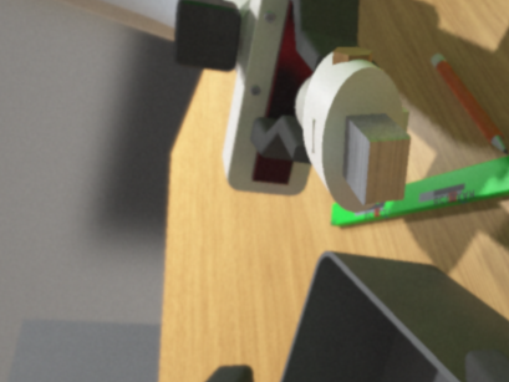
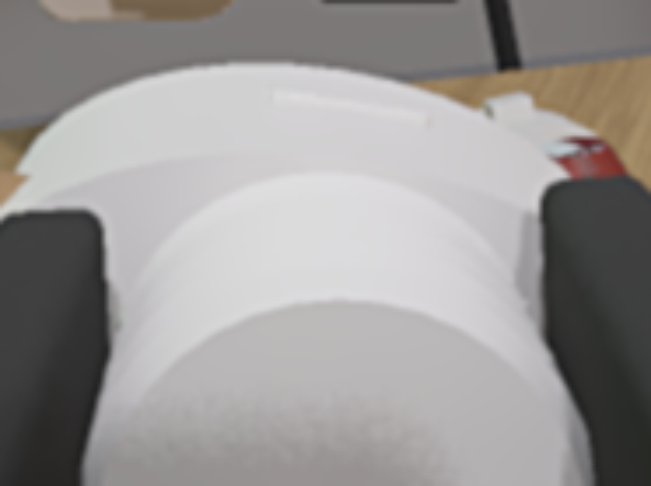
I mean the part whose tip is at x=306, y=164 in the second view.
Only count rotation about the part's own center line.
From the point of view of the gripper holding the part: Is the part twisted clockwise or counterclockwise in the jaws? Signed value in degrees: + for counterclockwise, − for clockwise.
-12
